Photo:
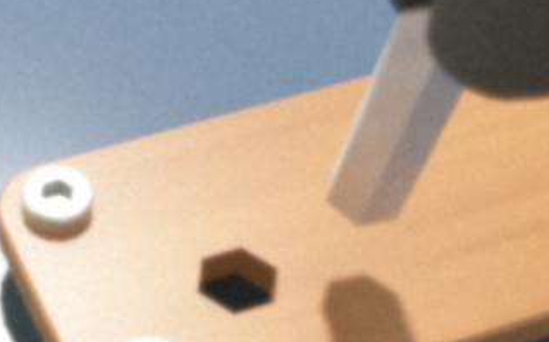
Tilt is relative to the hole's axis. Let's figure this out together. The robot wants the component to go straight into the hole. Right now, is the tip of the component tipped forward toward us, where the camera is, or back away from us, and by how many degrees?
Back away from us, 5.3 degrees.
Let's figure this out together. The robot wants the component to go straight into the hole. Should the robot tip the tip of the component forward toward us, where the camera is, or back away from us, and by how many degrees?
Forward toward us, 5.3 degrees.
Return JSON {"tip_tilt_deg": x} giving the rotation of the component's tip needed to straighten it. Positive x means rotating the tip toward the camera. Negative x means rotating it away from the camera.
{"tip_tilt_deg": 5.3}
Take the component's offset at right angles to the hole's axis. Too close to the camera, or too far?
Too far.
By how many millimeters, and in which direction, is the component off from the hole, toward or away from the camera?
6 mm away from the camera
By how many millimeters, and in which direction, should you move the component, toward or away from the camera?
6 mm toward the camera
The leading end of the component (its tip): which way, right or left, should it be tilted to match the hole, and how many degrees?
Right, 4.2°
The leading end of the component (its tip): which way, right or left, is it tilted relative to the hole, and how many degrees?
Left, 4.2°
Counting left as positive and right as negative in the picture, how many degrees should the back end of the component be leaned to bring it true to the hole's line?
4.2°
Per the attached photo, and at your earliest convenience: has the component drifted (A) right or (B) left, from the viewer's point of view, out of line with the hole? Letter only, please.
A
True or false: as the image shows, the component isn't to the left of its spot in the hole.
True
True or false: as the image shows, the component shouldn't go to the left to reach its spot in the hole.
False
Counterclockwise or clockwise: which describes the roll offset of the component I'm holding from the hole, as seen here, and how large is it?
Clockwise, 7.2°.
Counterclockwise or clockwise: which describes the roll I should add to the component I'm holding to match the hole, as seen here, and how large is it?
Counterclockwise, 7.2°.
